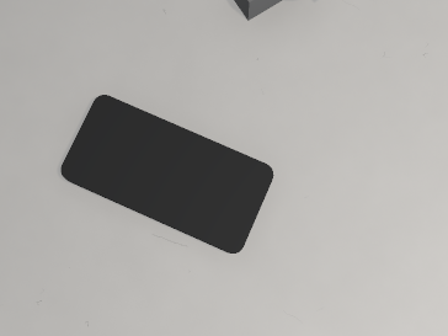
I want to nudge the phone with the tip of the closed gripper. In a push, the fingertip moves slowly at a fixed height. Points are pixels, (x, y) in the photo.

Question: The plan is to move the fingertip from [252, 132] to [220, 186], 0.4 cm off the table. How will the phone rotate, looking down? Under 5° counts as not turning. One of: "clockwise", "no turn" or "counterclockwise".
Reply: clockwise

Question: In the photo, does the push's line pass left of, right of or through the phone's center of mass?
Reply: Right of it

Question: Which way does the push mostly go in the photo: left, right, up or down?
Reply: down
